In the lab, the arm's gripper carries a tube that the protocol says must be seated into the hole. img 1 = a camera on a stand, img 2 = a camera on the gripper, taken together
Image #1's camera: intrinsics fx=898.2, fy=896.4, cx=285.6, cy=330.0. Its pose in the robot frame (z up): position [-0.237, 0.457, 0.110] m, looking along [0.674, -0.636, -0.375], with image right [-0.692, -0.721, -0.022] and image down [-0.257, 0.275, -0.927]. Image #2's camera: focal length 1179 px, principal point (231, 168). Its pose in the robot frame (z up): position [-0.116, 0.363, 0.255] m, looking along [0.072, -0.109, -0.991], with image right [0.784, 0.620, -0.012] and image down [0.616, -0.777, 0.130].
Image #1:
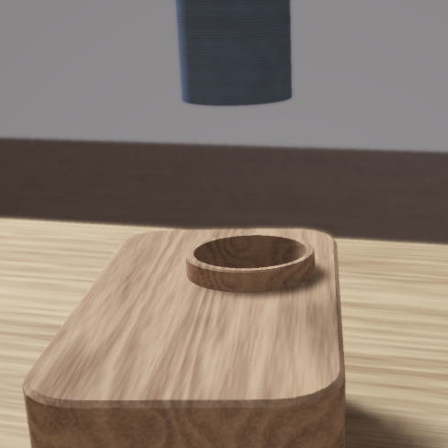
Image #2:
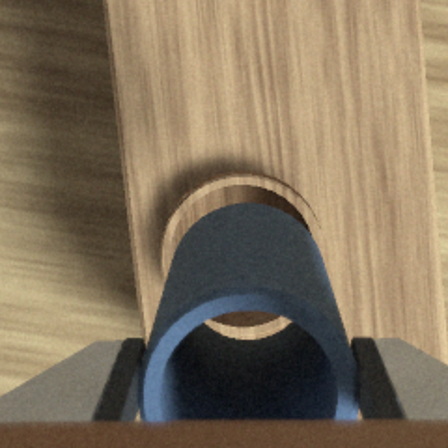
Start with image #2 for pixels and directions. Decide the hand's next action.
Shift the tube 4 mm down in the image. Then push it straight in.
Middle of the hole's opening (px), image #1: (250, 250)
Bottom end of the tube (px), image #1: (237, 98)
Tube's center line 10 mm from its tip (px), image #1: (234, 48)
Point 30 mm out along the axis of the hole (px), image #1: (245, 116)
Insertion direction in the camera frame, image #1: [0.02, 0.93, 0.38]
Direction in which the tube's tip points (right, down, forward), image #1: [0.02, 0.93, 0.38]
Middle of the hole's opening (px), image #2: (242, 256)
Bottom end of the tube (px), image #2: (247, 279)
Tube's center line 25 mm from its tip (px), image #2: (247, 324)
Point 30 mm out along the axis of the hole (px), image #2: (241, 297)
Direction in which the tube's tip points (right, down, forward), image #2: [0.01, -0.13, 0.99]
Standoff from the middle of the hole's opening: 34 mm
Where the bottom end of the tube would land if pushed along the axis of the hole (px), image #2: (247, 235)
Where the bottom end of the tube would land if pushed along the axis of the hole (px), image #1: (243, 255)
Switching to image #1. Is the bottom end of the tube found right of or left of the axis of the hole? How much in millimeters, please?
2 mm left
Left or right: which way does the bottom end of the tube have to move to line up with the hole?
Right
